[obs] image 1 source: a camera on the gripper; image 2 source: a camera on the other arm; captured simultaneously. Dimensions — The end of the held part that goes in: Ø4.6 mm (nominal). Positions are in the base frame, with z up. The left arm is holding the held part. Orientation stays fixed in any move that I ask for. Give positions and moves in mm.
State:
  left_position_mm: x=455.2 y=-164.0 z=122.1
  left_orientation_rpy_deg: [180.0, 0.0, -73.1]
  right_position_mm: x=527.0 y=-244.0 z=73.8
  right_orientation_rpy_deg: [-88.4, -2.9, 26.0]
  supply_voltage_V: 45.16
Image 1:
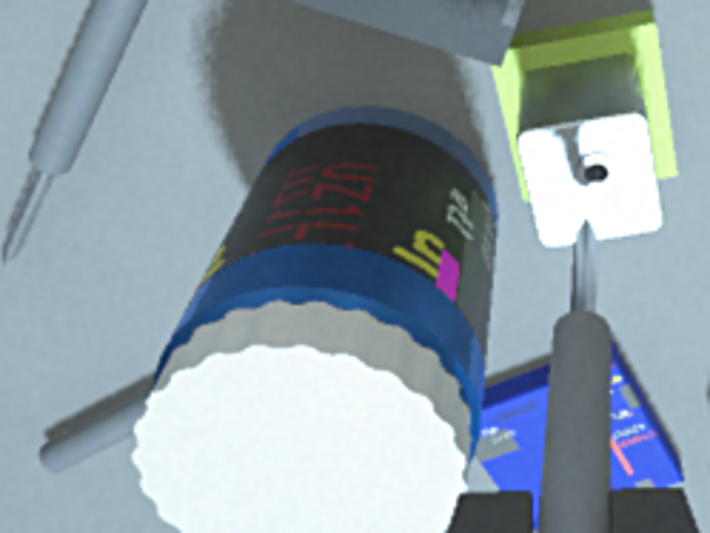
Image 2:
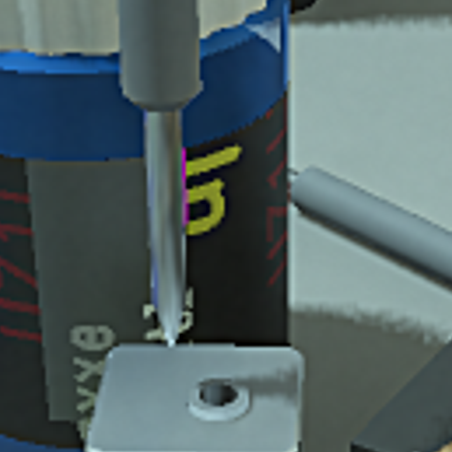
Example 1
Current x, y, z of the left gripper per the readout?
x=455.2 y=-164.0 z=122.1

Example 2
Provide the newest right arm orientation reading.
[-88.4, -2.9, 26.0]
